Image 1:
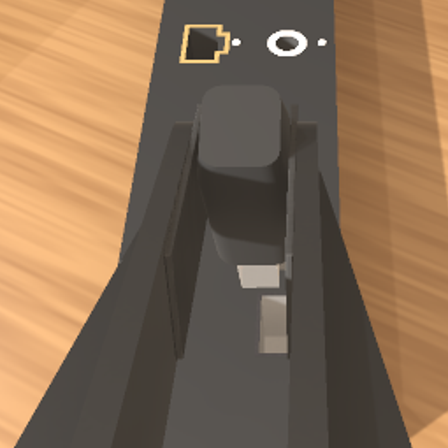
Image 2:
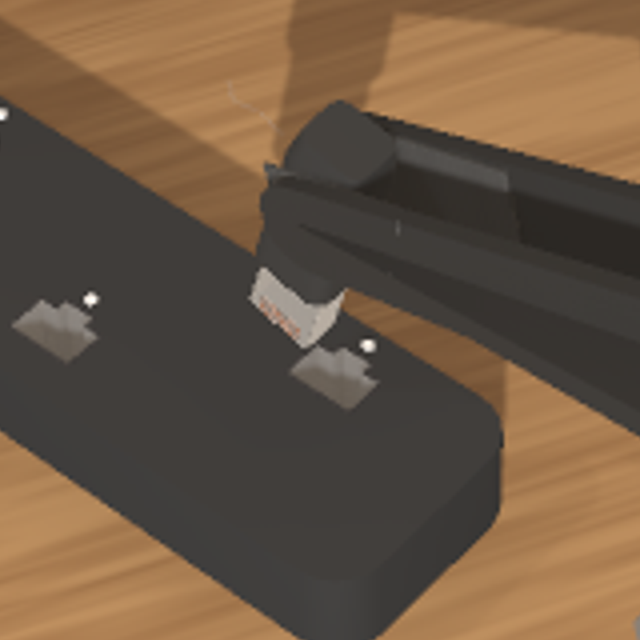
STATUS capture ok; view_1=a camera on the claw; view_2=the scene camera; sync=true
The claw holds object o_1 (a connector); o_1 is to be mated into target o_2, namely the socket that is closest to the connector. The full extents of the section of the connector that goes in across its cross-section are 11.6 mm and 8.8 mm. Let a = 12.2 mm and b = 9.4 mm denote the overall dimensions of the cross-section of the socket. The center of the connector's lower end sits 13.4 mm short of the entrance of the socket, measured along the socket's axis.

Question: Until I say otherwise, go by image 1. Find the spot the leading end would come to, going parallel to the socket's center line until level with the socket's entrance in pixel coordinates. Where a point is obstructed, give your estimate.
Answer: [264, 297]
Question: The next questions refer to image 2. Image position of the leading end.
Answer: [291, 313]
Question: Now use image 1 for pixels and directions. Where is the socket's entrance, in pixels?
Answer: [279, 323]
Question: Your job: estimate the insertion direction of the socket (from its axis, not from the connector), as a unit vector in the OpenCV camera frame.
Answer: [0.00, 0.65, 0.76]
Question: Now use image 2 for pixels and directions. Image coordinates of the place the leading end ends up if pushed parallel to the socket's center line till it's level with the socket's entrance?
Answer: [292, 371]
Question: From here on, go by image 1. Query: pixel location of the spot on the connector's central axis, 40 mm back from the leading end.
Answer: [245, 154]
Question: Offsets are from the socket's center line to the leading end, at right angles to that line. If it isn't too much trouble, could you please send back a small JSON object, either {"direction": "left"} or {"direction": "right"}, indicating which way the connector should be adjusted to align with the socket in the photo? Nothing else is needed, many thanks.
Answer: {"direction": "right"}
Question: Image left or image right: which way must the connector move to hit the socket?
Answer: Image right
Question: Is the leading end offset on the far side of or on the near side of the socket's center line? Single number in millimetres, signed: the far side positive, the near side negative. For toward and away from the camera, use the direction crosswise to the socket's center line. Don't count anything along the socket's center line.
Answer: 6
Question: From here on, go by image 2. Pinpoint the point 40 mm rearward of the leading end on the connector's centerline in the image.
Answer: [338, 171]
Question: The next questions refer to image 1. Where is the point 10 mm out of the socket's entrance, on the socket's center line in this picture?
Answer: [278, 294]
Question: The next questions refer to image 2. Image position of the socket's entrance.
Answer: [333, 377]
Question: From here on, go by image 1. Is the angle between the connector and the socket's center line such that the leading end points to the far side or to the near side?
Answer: far side
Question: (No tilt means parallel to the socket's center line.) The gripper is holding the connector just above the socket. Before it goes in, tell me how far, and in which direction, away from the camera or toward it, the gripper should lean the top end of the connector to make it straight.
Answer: 14.6 degrees, away from the camera
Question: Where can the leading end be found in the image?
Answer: [261, 257]
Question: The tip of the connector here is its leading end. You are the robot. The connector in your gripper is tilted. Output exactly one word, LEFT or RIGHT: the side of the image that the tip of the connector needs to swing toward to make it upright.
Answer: LEFT
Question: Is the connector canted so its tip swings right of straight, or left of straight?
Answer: Right
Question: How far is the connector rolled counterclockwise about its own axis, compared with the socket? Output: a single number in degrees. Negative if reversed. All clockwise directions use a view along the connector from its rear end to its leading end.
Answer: 0.0
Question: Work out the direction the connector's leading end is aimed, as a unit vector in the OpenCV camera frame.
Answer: [0.01, 0.44, 0.90]
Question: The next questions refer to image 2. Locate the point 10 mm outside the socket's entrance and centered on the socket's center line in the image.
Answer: [332, 335]
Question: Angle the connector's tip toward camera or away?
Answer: toward
